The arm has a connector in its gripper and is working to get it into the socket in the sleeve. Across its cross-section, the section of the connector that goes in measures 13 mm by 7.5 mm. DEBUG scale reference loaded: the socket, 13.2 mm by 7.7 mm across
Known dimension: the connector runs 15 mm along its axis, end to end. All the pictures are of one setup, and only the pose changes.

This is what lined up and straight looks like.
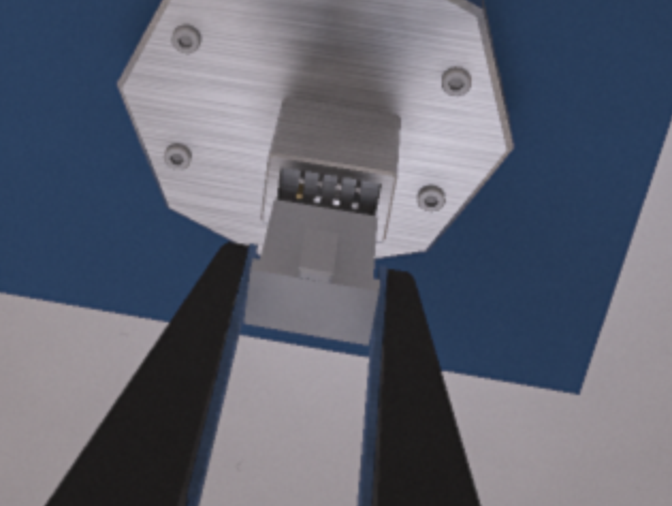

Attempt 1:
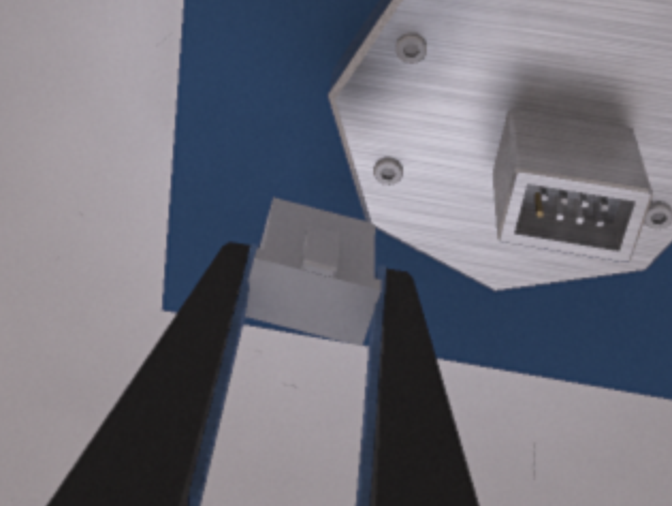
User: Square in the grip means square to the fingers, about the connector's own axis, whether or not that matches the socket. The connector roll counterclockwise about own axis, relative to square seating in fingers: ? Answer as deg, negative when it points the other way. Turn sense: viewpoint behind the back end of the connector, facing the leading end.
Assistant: -6.7
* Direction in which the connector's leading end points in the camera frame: [0.10, -0.40, 0.91]
